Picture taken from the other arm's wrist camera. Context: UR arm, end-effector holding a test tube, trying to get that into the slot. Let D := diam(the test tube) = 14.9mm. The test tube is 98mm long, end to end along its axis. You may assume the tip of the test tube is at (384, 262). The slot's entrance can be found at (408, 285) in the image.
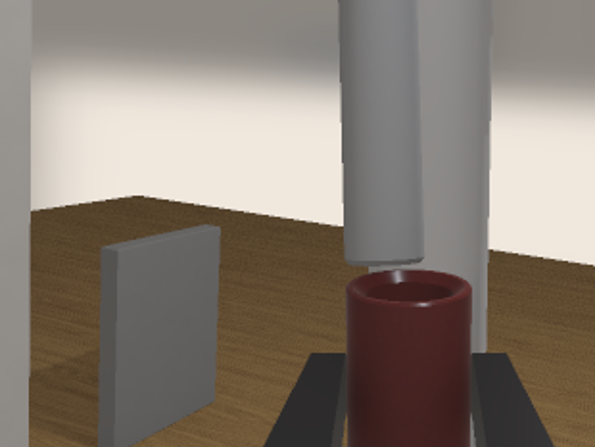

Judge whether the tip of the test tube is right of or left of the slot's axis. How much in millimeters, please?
Left, 4.3 mm

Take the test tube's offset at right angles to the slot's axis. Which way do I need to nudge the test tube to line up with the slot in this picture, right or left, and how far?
Right, 4.3 mm

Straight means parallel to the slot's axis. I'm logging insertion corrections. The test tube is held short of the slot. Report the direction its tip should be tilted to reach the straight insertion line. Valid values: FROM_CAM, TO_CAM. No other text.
FROM_CAM

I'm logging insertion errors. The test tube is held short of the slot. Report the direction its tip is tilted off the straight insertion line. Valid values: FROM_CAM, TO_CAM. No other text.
TO_CAM

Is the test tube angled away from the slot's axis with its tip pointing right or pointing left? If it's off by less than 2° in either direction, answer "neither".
neither

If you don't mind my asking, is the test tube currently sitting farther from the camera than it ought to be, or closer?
farther

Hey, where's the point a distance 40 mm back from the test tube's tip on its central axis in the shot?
(379, 48)

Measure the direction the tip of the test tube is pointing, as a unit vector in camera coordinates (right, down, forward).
[0.03, 1.00, -0.04]

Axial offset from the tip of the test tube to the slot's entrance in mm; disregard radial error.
1.5 mm

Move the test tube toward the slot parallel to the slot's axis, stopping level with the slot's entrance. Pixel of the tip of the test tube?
(384, 270)
